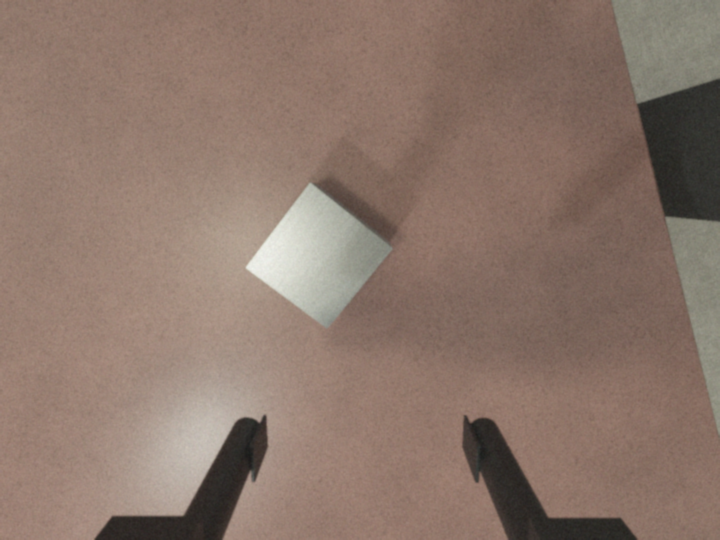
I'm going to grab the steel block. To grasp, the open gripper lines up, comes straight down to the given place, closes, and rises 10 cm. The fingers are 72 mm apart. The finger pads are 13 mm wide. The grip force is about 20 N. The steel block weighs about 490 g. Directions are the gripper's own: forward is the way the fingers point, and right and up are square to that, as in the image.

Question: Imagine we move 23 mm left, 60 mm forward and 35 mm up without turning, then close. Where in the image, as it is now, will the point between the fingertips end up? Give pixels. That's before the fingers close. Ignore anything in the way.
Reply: (318, 298)

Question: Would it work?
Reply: No.
